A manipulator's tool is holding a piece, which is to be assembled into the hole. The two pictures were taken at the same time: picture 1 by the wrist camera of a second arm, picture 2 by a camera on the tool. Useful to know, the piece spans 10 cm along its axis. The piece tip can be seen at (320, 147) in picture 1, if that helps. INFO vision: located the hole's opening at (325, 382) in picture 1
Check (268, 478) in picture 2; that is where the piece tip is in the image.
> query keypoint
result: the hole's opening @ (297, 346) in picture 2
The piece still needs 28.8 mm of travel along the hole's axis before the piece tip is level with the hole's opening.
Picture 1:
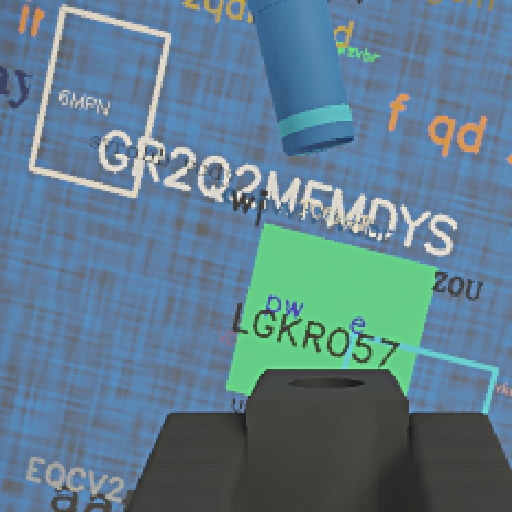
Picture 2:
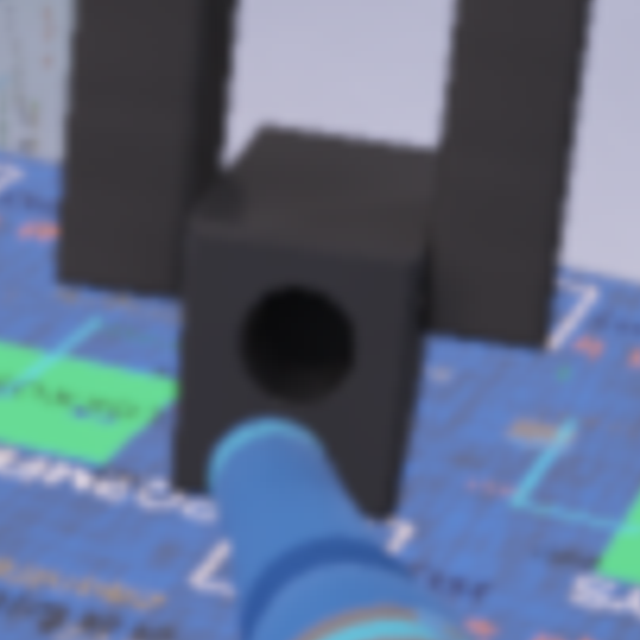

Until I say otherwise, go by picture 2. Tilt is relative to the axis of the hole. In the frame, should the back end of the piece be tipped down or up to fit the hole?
up
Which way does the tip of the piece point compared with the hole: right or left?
Left
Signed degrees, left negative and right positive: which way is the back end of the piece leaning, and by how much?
+13°
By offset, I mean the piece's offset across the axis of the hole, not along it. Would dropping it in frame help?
No
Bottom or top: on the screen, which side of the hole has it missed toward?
bottom
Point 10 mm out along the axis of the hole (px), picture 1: (325, 303)
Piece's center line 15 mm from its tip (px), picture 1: (292, 17)
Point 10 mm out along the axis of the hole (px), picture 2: (286, 372)
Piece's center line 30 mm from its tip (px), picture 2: (329, 616)
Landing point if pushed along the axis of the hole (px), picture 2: (301, 392)
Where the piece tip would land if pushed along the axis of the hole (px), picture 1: (320, 378)
